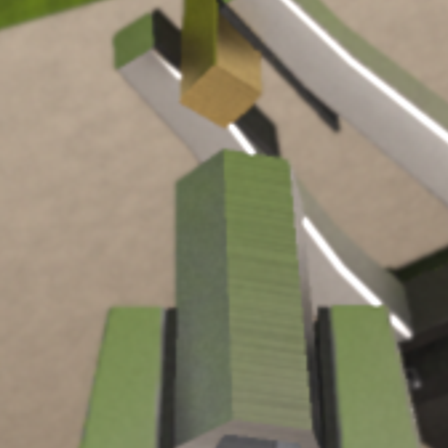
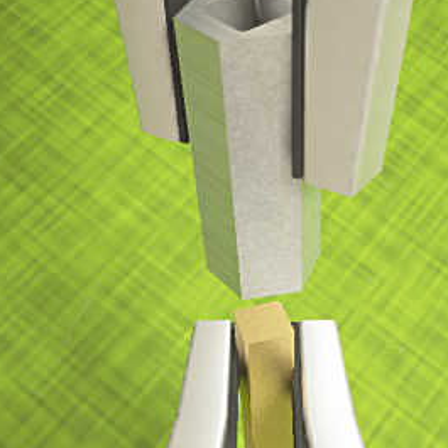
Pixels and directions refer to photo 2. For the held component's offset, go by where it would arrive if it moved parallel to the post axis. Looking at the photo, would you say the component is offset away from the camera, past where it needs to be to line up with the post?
No

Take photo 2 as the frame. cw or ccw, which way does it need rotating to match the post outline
cw

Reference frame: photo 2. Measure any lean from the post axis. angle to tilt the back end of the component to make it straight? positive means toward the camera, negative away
-3°

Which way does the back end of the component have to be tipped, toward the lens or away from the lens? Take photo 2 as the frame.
Away from the lens

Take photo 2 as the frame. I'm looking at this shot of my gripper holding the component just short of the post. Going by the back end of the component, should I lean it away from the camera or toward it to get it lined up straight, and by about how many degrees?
Away from the camera, 3°
